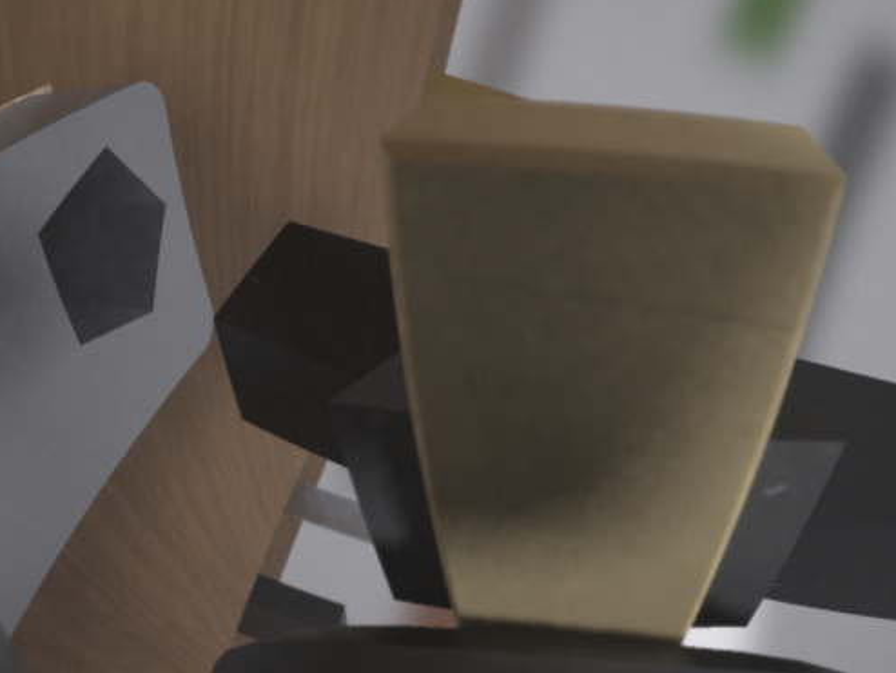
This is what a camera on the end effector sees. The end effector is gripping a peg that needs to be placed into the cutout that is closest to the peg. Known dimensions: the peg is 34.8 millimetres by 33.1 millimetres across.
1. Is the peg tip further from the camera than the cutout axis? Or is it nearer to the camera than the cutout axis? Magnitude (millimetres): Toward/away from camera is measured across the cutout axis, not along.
Further, 2.4 mm

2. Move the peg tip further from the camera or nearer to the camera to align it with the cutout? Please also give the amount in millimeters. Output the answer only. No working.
Nearer, 2.4 mm

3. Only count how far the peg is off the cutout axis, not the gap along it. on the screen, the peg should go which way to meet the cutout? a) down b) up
b

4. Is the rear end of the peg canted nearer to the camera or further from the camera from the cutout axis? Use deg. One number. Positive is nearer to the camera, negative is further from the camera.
+8

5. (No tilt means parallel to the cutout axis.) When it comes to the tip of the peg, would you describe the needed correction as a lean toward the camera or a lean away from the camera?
Toward

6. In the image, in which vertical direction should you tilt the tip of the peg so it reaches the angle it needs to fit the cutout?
Down

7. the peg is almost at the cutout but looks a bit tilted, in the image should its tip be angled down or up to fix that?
its tip should be angled down.

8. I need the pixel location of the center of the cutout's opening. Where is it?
[110, 248]

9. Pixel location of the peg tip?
[281, 323]

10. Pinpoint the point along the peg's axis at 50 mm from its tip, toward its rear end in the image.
[550, 415]

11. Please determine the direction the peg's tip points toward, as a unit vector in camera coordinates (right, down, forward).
[-0.96, -0.25, 0.15]

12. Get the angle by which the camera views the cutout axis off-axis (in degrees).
44°

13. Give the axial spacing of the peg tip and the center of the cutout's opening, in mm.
43.4 mm

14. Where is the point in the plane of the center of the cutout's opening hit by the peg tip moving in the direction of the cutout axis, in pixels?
[112, 299]
